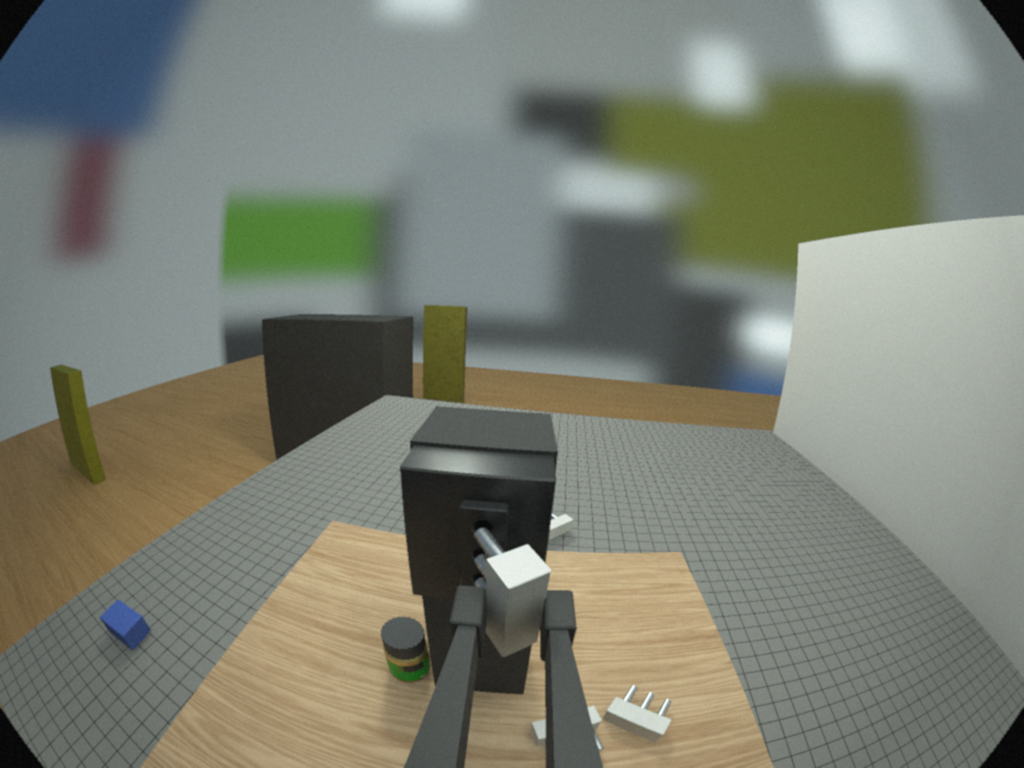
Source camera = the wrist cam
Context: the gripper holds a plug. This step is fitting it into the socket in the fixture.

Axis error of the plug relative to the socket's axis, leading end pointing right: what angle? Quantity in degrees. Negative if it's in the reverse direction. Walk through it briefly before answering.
Leading end at (480, 559)
20 mm back along its center line: (511, 600)
If it were straight, that would be at (473, 601)
The difference has a component of 37.2 px right
At about 3.4 px/mm, that's 37.2 / 3.4 = 10.9 mm
Its back end leans asin(10.9 / 20) = 33° that way, so its leading end points left
=> -33
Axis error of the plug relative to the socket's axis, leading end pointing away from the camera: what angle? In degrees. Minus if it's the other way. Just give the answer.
-2
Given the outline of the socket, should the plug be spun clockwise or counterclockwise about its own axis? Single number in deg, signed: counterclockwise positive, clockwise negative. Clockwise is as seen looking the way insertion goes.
-2
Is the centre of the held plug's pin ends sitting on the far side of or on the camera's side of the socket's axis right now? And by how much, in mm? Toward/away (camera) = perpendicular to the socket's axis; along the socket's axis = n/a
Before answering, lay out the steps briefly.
Leading end at (480, 559), socket at (482, 556)
Gap along the axis ≈ 4.0 mm
Pushed straight in, it lands at (482, 552)
Its miss has a component of 3.9 px towards the camera
Scale that way ≈ 2.15 px/mm
Offset = 3.9 / 2.15 = 1.8 mm
=> camera's side, 1.8 mm
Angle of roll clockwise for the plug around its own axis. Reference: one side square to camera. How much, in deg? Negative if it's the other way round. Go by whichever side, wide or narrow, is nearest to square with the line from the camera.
23
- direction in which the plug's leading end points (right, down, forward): [-0.50, -0.31, 0.81]
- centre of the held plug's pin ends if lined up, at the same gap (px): (480, 563)
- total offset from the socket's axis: 1.8 mm
